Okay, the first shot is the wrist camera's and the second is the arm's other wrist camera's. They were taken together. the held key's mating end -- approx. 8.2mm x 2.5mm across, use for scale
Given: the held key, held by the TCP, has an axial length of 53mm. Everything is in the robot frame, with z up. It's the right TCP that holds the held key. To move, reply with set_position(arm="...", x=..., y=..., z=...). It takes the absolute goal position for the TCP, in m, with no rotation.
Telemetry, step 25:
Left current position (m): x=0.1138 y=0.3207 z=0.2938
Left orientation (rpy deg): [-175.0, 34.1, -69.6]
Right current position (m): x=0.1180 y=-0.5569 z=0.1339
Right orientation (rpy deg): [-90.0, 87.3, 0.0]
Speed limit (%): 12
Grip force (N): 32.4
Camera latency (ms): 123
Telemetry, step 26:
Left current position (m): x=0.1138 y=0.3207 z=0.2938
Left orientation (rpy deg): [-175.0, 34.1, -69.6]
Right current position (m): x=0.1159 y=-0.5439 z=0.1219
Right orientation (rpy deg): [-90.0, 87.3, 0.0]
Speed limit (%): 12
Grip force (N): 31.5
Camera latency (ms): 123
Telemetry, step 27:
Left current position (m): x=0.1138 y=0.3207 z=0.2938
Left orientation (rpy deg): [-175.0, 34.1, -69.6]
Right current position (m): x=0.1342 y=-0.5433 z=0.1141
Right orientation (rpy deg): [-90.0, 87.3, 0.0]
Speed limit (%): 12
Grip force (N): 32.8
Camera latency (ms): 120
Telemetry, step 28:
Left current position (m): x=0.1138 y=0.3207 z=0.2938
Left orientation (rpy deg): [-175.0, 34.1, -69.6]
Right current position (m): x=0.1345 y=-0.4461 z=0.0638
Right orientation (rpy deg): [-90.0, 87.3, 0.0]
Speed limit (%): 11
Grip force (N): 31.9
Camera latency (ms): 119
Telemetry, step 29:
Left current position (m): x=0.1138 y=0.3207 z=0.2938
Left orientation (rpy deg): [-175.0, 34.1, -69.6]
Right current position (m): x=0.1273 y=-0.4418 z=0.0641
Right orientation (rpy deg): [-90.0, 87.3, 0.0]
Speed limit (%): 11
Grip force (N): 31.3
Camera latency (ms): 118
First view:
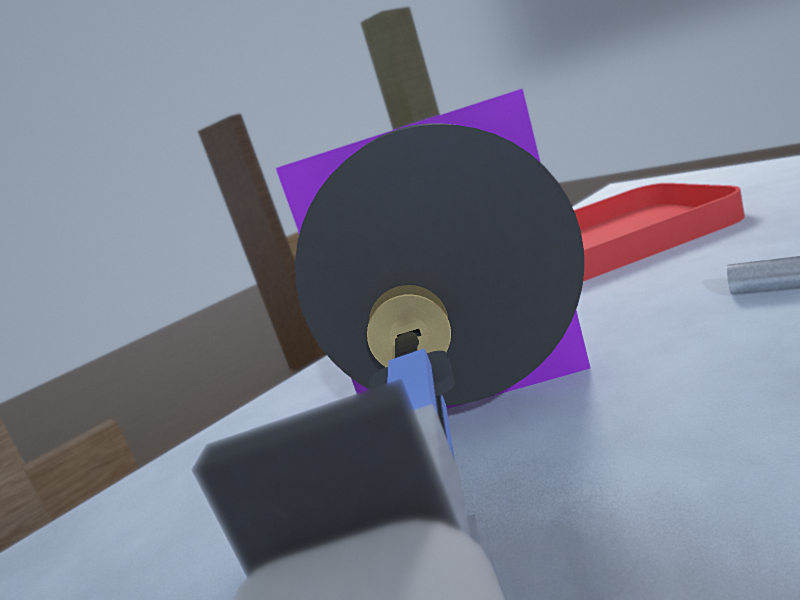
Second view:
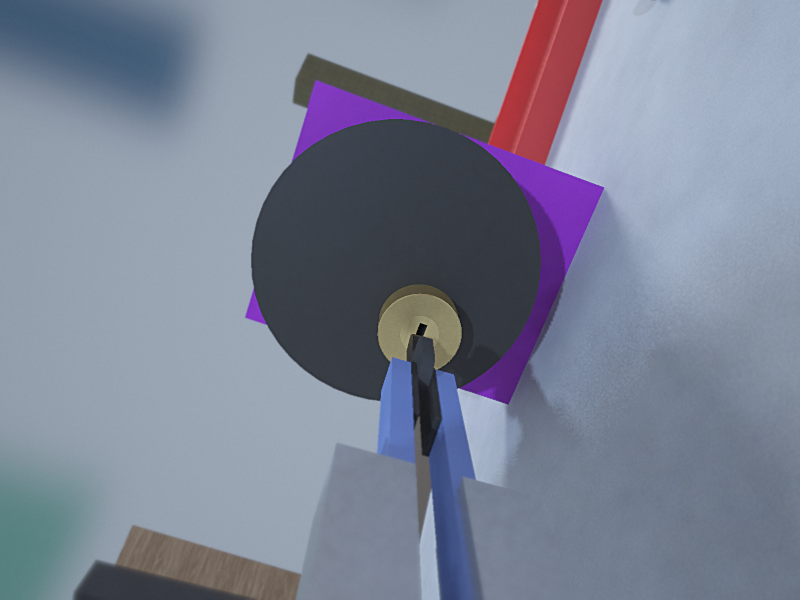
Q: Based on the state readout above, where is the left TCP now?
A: x=0.1138 y=0.3207 z=0.2938

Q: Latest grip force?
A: 31.3 N

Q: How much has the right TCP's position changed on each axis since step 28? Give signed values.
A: x=-0.0072 y=0.0043 z=0.0003

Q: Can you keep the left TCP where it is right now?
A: set_position(arm="left", x=0.1138, y=0.3207, z=0.2938)
